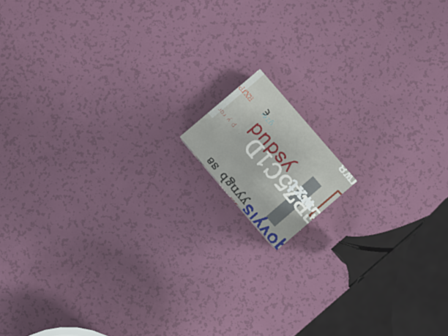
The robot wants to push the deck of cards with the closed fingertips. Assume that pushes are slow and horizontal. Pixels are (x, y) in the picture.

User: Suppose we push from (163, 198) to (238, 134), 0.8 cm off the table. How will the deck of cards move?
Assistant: It slides, and turns clockwise by about 30° (seen from above).
